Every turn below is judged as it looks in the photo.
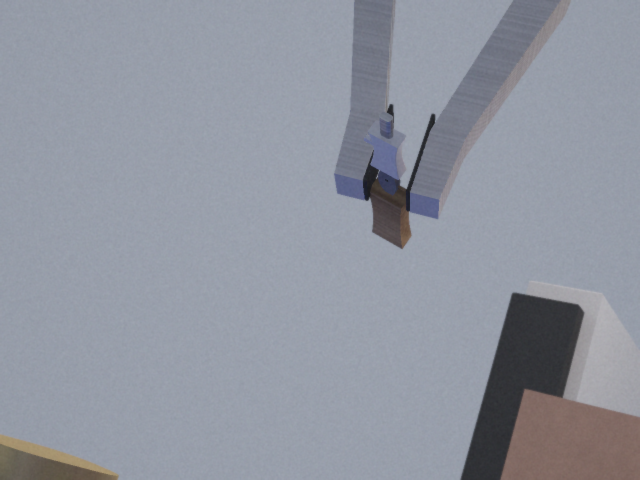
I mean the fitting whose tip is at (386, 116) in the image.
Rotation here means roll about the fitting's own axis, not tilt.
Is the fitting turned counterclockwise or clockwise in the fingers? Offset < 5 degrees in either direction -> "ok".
Clockwise
